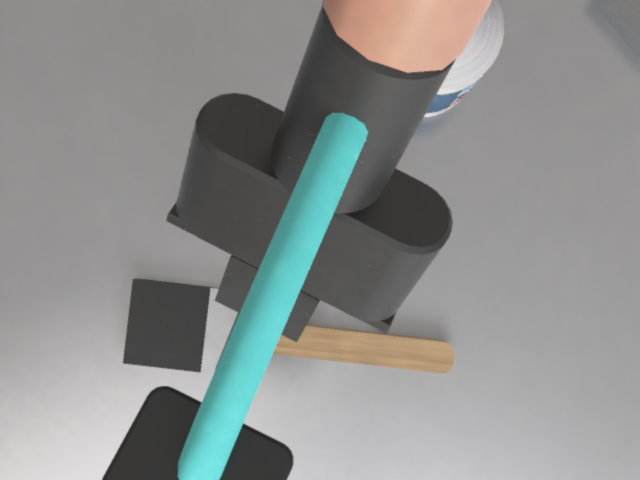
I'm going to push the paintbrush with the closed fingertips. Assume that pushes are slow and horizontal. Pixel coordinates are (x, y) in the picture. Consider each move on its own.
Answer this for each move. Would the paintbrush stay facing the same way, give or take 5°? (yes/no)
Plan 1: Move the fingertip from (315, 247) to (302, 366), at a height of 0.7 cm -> no
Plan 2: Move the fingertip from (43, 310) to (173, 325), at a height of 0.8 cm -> yes
